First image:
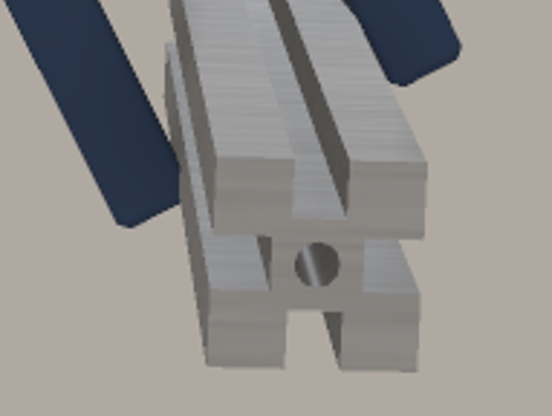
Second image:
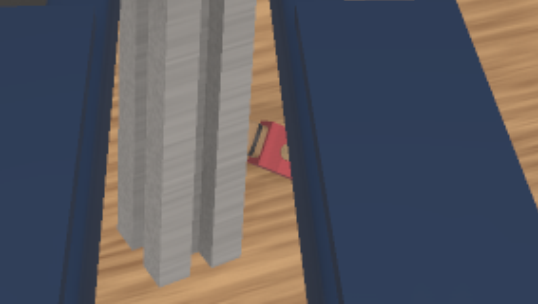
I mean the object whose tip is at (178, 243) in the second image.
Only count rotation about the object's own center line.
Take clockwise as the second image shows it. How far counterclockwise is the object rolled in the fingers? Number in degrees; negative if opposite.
29
